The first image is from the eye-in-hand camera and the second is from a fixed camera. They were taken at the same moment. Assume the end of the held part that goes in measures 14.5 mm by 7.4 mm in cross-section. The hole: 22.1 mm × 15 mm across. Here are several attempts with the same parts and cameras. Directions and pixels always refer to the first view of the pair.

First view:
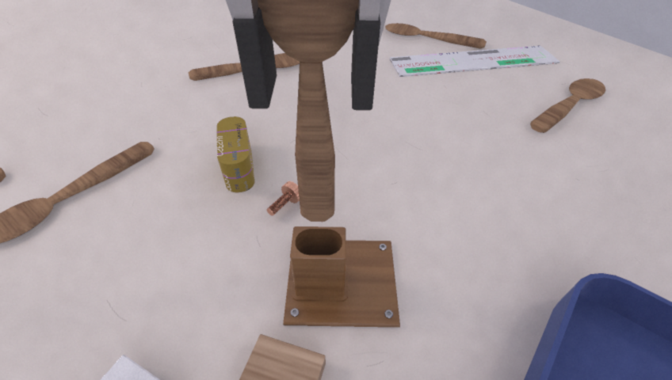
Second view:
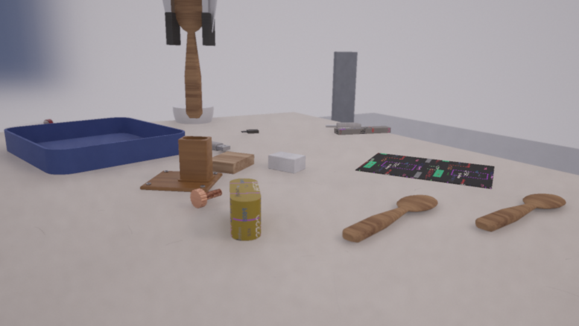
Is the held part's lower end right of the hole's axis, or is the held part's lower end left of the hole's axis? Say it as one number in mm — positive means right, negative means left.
0.0
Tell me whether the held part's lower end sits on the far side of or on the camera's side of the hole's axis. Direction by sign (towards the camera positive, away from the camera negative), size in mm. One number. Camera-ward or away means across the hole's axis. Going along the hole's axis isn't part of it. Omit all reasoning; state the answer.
0.0

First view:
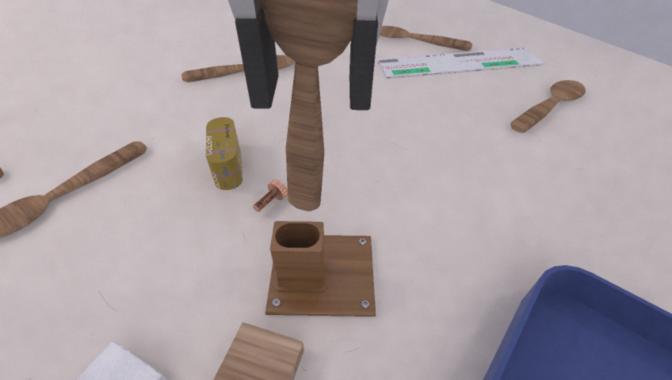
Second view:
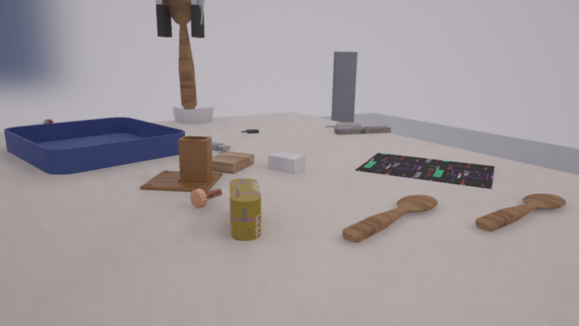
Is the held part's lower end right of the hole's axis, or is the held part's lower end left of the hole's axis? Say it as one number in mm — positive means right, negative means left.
+4.4
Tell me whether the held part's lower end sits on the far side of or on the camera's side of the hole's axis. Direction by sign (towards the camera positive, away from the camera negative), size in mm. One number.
+3.0

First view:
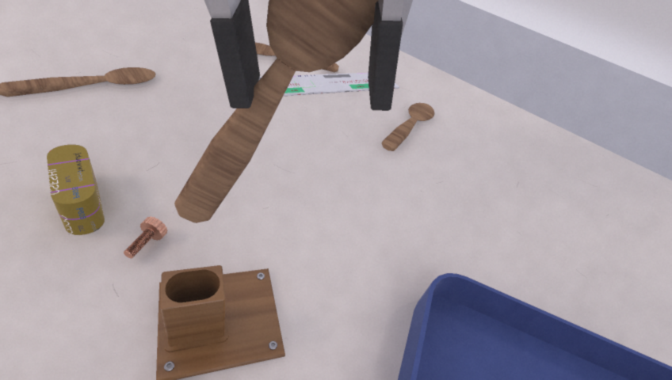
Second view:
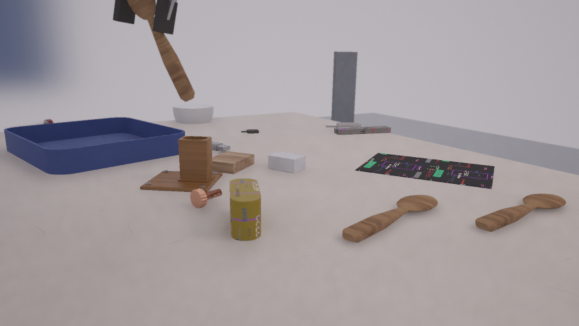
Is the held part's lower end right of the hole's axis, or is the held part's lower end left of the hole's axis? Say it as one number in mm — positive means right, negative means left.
+0.7
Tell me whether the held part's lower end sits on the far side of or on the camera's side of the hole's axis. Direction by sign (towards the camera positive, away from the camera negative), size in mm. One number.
-9.6

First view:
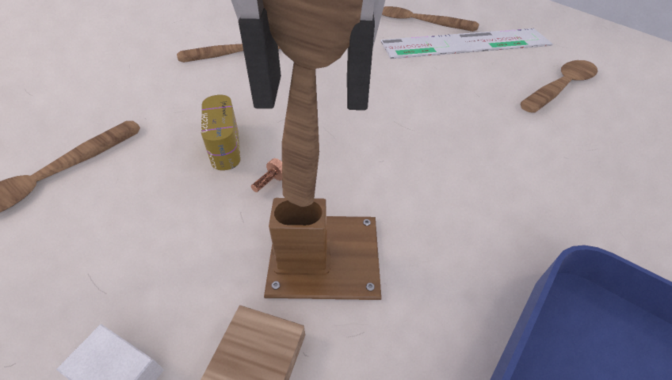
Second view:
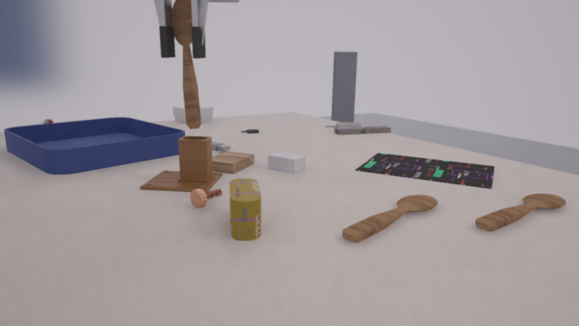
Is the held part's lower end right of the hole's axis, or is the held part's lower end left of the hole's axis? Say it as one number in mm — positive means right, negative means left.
+0.4

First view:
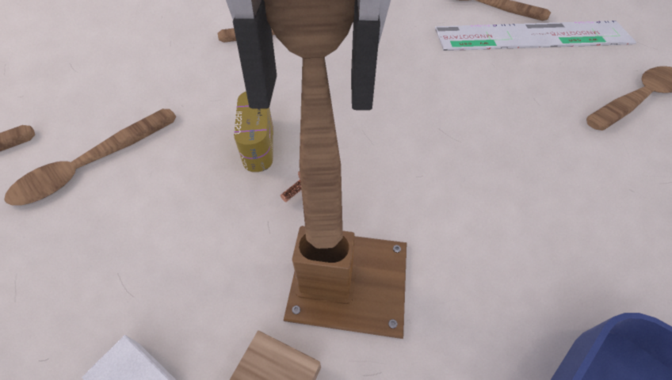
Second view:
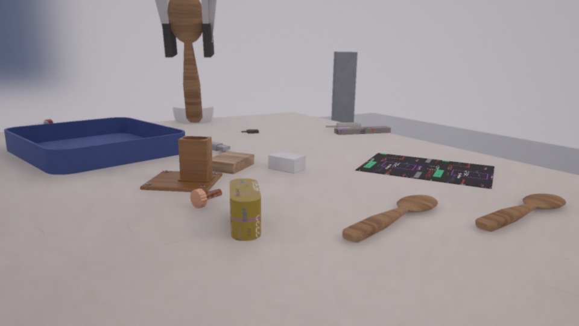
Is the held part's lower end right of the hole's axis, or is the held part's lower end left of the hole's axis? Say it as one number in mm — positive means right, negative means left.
+0.5
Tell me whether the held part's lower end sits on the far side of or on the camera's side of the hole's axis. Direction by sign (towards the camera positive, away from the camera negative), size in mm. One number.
+6.5
